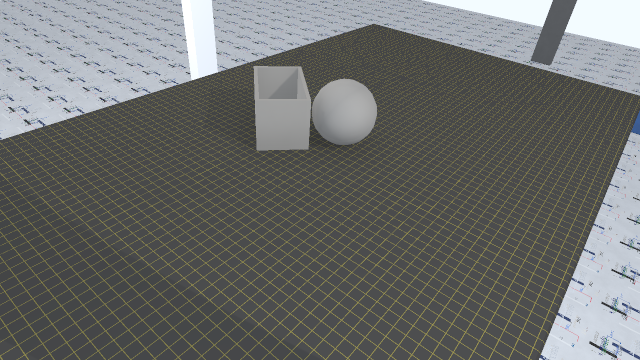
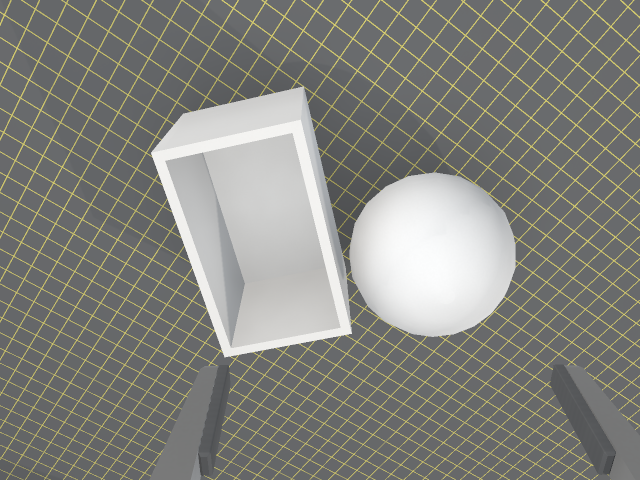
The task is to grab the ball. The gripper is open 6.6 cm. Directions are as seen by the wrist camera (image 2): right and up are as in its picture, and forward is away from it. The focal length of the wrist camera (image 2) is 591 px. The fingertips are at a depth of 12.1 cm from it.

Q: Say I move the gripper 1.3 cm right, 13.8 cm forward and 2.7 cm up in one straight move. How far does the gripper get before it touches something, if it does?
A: About 10.4 cm
